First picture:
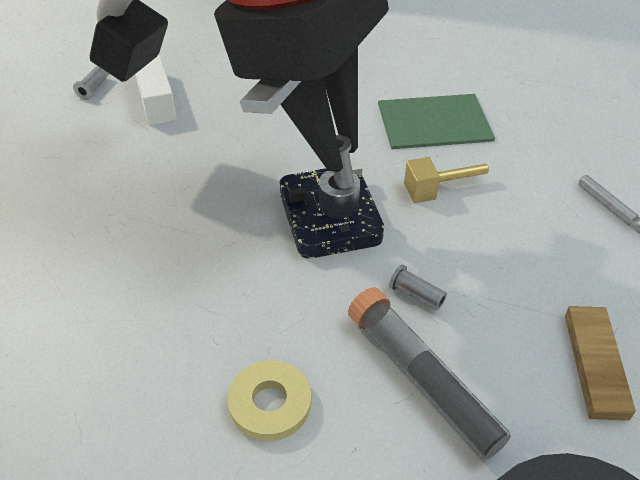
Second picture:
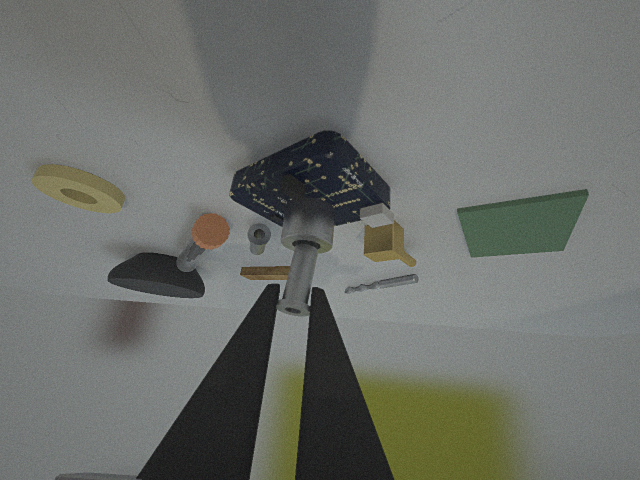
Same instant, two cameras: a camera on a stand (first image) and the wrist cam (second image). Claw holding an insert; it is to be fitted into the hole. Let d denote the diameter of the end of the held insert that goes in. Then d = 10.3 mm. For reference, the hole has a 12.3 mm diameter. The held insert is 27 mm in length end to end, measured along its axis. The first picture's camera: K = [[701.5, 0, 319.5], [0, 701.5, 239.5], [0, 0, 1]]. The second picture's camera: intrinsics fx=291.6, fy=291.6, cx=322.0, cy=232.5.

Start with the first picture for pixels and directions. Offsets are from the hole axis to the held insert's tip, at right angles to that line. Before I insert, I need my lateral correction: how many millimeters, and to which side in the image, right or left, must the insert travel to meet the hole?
2.9 mm, left
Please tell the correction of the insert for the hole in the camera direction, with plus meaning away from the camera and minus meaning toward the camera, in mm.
+1.0 mm
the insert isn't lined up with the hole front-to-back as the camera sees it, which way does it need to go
back, away from the camera
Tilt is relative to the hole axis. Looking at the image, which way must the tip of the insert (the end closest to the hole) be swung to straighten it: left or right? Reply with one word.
left
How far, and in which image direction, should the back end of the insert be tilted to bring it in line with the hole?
10° to the right
